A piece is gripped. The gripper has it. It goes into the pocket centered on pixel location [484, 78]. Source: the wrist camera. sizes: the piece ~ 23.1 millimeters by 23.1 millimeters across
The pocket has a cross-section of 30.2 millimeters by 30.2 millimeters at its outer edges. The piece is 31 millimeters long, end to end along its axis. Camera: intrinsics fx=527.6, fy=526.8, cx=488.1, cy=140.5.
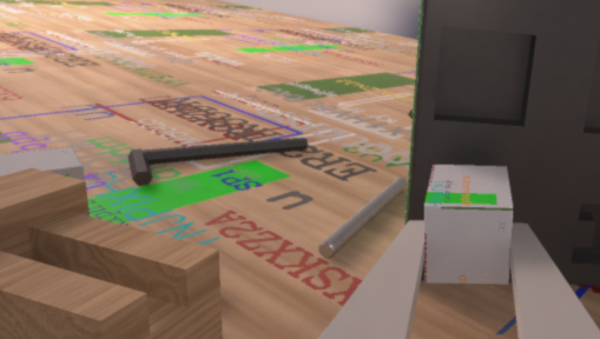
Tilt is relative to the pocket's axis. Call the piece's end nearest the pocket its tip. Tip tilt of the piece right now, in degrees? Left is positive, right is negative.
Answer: -6°

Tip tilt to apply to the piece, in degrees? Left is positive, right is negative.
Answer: +6°

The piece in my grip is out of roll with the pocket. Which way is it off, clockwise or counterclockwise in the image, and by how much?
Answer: Counterclockwise, by 4°.

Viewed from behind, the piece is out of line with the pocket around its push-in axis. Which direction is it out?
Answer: Counterclockwise

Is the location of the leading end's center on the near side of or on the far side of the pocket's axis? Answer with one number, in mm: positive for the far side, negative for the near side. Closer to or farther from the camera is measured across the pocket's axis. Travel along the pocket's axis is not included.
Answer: +33

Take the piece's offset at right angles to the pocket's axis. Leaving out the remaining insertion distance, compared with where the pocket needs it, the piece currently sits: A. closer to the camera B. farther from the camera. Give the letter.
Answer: B
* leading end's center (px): (469, 198)
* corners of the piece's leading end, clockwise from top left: (433, 164), (506, 166), (503, 231), (432, 229)
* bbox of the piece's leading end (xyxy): [432, 164, 506, 231]
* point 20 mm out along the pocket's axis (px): (493, 91)
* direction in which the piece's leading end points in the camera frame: [-0.02, -0.31, 0.95]
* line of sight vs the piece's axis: 25°
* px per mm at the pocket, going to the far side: 3.1

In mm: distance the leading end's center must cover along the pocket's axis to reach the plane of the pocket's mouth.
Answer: Unclear when looking along the axis: roughly 5 to 24 mm. A side view would settle it.
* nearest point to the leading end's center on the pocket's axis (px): (488, 84)
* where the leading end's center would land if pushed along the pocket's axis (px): (466, 185)
